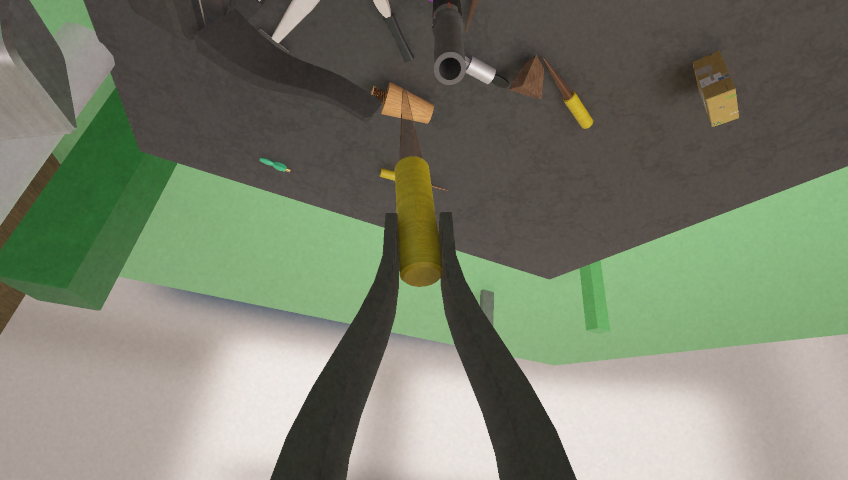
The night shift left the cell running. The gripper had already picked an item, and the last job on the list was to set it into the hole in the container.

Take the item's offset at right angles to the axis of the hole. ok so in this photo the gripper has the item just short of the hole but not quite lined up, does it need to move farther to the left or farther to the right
farther to the right
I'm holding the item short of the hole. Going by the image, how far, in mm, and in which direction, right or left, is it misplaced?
21.5 mm, left
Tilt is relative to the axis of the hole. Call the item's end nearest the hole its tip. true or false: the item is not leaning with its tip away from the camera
true
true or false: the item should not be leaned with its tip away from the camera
false
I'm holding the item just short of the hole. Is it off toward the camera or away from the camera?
It's off away from the camera.
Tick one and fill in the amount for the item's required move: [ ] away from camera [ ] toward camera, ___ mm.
Toward camera, 2.7 mm
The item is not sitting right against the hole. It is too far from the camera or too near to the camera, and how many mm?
Too far from the camera, by 2.7 mm.
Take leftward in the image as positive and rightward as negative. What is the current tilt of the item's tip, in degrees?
7°
